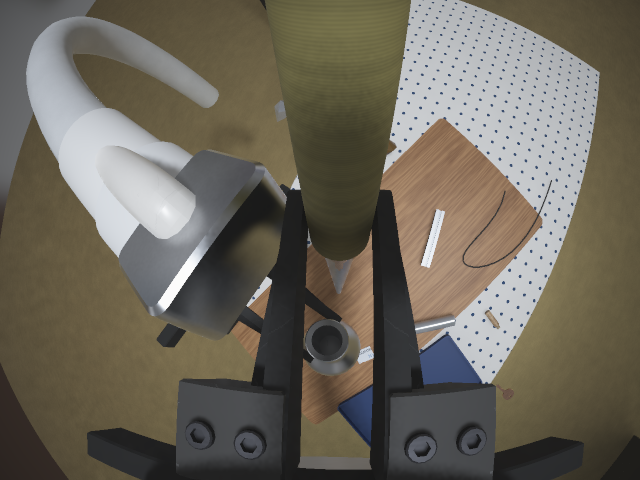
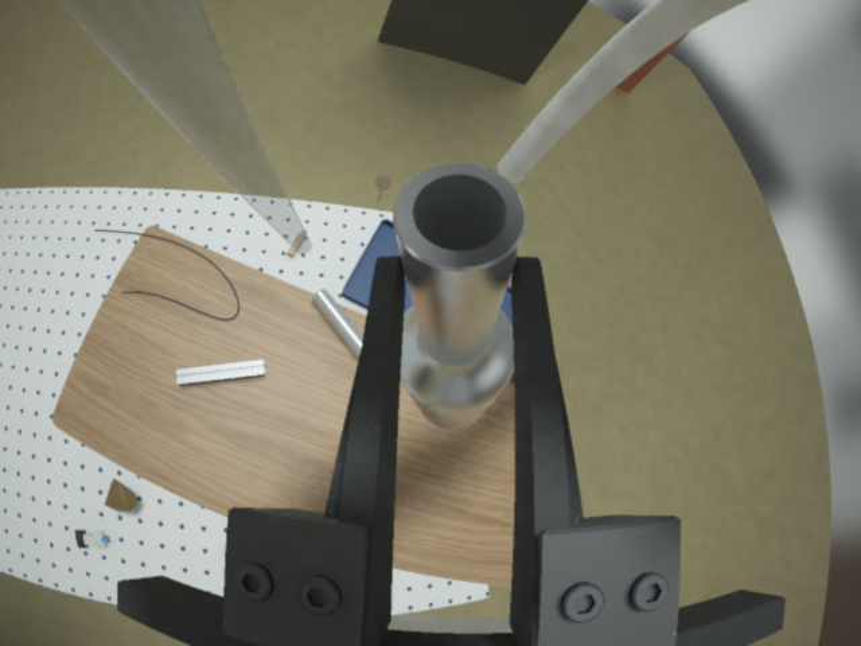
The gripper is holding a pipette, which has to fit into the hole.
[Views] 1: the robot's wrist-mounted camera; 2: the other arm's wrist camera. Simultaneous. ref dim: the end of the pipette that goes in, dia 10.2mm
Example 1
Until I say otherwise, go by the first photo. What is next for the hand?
Shift the pipette 5.1 mm left and 19.9 mm down in the image. Then slide it straight in.
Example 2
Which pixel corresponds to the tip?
(338, 291)
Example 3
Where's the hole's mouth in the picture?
(327, 340)
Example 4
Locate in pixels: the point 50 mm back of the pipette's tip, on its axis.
(339, 240)
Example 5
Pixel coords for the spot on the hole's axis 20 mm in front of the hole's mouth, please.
(324, 336)
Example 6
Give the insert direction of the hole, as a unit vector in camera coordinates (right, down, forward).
[0.06, 0.39, 0.92]
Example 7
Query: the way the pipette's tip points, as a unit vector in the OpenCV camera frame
[0.06, 0.42, 0.91]
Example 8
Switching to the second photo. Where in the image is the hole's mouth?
(459, 210)
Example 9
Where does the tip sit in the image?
(304, 247)
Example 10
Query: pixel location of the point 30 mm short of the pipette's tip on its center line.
(169, 50)
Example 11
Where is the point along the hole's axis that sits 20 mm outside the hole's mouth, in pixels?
(462, 91)
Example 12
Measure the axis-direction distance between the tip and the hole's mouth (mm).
3.4 mm
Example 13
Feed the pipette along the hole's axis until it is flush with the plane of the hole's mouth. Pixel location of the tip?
(312, 259)
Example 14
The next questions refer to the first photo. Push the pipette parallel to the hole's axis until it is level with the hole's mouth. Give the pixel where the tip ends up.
(338, 293)
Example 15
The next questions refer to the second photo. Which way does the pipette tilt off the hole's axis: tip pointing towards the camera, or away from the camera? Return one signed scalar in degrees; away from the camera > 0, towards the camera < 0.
0
